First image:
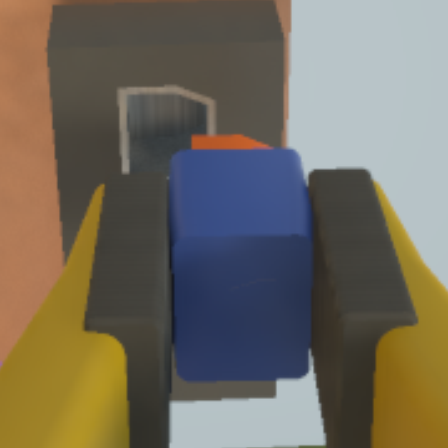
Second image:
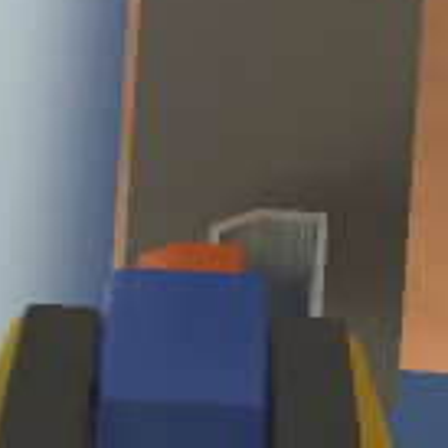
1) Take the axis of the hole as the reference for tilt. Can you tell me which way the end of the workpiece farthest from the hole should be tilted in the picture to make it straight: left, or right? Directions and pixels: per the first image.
Right
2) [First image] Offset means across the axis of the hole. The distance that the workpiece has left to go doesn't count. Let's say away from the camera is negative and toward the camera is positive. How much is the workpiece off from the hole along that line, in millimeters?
-2 mm
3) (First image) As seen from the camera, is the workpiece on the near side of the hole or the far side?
far
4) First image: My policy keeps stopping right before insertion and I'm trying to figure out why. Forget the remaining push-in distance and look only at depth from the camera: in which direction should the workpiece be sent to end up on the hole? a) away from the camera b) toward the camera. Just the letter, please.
b
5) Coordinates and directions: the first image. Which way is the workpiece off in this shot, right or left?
It's off to the right.
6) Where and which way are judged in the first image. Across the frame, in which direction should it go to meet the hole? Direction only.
left
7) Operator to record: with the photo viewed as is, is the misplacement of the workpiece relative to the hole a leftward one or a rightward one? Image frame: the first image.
Rightward
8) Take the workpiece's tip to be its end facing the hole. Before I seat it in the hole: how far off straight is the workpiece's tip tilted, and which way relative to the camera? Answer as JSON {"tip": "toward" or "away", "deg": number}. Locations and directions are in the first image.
{"tip": "away", "deg": 6}
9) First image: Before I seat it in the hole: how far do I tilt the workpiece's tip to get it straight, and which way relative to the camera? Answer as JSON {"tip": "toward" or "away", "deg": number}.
{"tip": "toward", "deg": 6}
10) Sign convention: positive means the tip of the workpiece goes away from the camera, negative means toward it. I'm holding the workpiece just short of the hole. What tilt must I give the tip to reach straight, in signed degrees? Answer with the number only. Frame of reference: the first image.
-6
